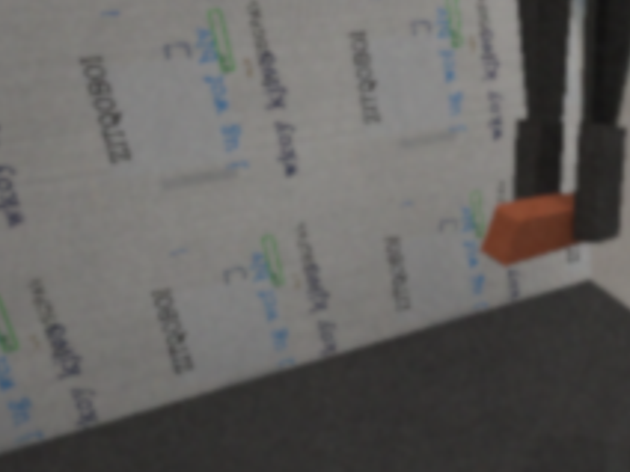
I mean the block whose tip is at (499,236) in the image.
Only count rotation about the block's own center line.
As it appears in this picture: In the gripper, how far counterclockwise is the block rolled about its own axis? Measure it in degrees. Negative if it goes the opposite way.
-20
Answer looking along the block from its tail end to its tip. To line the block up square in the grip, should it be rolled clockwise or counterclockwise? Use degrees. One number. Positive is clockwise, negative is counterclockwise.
+20
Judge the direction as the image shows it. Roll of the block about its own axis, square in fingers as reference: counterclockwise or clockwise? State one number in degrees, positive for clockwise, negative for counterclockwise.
+20
